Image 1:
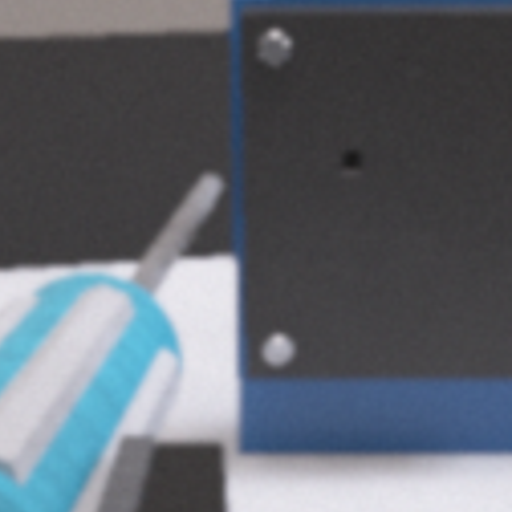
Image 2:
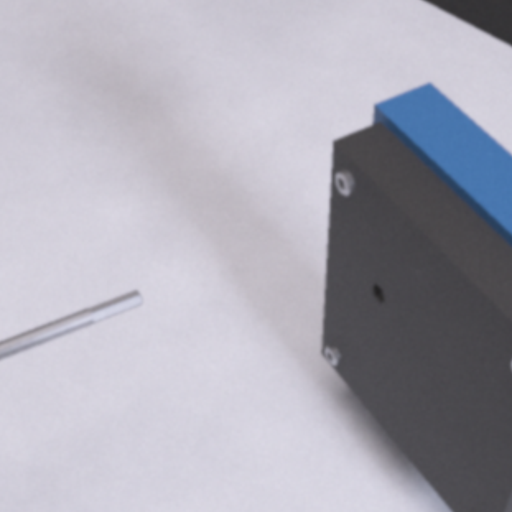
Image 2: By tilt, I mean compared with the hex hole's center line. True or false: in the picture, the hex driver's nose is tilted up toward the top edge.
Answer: False
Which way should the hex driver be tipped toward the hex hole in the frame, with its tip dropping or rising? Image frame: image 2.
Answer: rising
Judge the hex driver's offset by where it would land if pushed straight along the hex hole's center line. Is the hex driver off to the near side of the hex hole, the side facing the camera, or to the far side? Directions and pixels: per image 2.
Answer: far
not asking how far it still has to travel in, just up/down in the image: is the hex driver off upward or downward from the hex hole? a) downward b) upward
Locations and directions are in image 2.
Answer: b
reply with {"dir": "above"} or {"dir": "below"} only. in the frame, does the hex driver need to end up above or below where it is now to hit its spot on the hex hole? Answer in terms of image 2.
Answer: {"dir": "below"}
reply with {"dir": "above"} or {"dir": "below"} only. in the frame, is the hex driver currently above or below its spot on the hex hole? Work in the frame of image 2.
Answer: {"dir": "above"}
